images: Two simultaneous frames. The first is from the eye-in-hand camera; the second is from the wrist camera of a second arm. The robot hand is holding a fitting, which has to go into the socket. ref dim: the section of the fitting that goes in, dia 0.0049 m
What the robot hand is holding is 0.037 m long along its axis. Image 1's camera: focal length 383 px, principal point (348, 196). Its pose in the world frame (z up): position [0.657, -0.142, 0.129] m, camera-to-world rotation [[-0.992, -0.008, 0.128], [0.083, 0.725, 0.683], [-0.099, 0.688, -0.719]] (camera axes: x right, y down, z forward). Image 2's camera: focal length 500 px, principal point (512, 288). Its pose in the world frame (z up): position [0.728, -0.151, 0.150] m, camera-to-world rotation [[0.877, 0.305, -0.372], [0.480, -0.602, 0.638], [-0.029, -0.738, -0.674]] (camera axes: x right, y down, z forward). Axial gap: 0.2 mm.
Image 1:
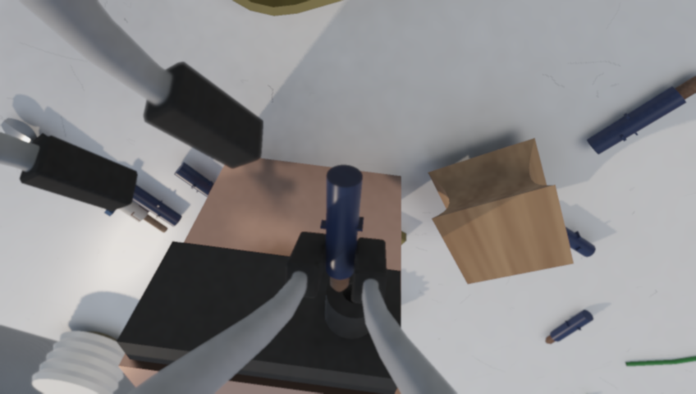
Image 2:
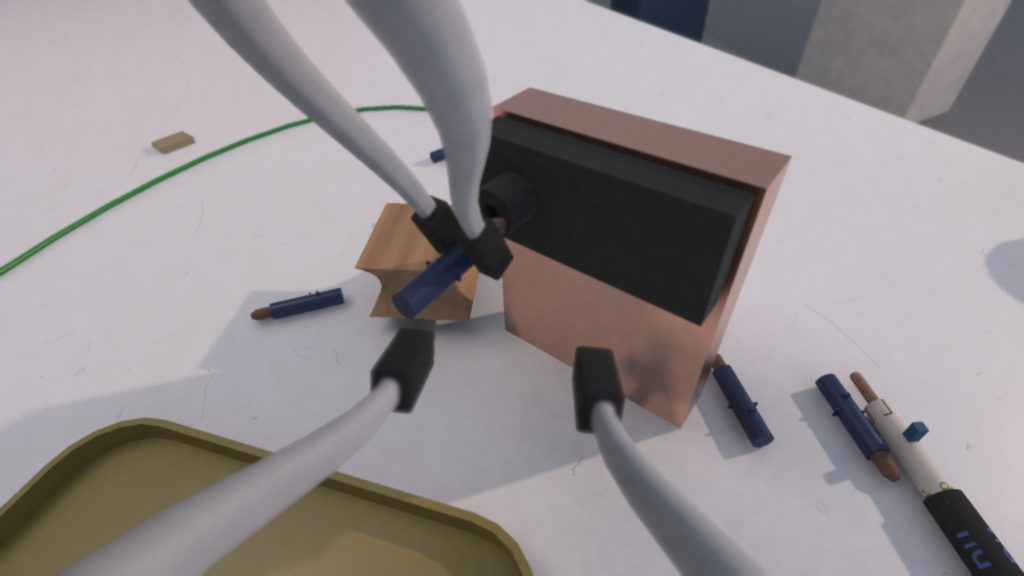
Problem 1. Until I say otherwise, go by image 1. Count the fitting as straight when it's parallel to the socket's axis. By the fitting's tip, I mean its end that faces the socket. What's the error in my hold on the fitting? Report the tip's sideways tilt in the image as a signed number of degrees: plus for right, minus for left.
2°
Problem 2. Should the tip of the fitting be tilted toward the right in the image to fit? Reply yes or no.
no
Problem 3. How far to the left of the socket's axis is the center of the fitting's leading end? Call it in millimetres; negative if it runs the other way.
4
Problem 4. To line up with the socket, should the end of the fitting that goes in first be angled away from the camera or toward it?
away
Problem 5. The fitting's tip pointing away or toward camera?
toward
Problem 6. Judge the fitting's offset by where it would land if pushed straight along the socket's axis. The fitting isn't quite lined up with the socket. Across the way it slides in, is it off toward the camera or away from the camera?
away
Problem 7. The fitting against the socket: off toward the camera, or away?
away
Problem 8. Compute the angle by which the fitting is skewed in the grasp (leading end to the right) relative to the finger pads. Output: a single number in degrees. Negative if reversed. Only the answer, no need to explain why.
0
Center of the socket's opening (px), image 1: (354, 292)
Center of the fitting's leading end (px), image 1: (339, 287)
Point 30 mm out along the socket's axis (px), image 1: (367, 213)
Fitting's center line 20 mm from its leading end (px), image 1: (341, 235)
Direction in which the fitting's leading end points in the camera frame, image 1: [-0.04, 0.74, 0.67]
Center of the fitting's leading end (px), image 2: (502, 221)
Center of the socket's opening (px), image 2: (490, 213)
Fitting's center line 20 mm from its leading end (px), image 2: (453, 264)
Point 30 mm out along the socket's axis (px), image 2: (408, 272)
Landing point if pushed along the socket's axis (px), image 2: (502, 221)
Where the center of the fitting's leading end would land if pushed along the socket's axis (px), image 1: (339, 287)
